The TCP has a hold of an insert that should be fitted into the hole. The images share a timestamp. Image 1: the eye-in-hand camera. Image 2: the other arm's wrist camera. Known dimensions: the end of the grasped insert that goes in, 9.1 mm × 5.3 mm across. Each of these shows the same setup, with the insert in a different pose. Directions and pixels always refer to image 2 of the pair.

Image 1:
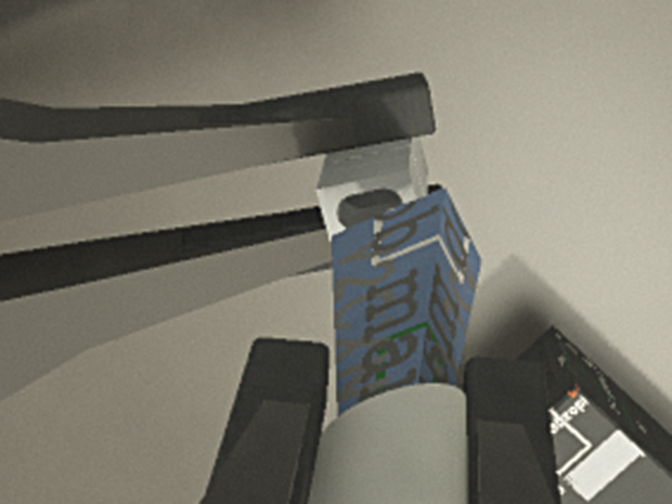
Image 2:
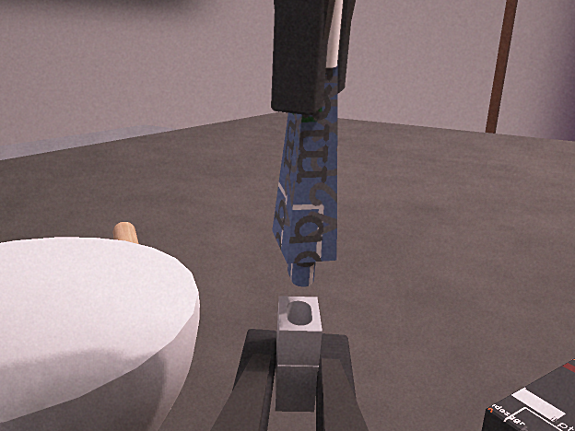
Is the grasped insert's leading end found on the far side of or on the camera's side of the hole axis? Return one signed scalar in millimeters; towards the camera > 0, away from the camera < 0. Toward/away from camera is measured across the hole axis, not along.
-5.7
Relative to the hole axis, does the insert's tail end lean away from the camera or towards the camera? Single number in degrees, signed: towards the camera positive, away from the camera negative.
0
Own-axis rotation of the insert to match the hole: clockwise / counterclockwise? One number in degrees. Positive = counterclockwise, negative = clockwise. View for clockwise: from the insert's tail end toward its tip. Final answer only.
-12

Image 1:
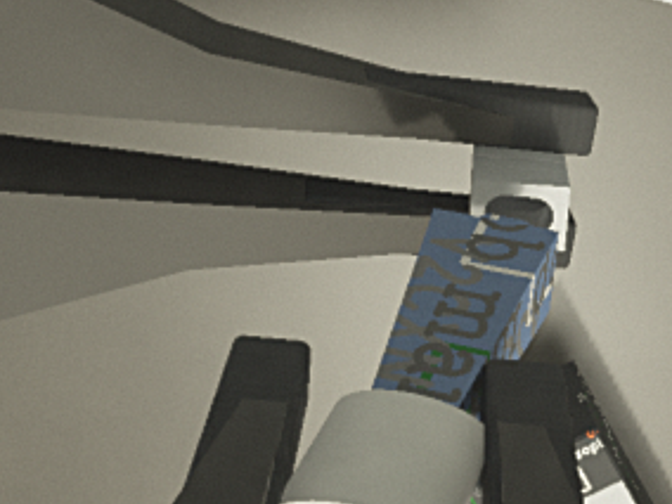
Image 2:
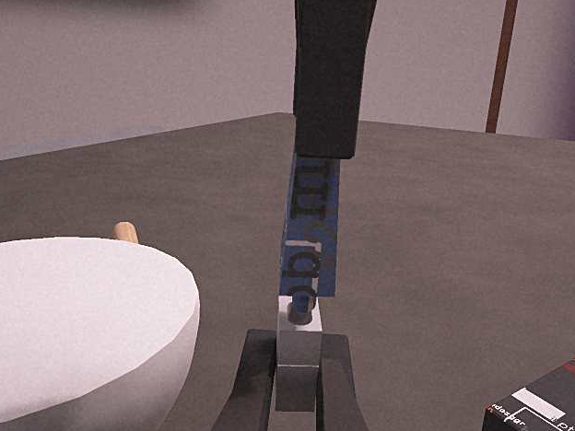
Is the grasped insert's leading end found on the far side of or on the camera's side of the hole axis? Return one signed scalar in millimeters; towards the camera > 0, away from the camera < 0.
+2.0
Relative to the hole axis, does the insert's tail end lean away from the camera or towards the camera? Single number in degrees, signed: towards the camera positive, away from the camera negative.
+11
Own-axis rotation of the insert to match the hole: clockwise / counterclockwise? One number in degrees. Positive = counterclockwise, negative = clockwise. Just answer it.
+2
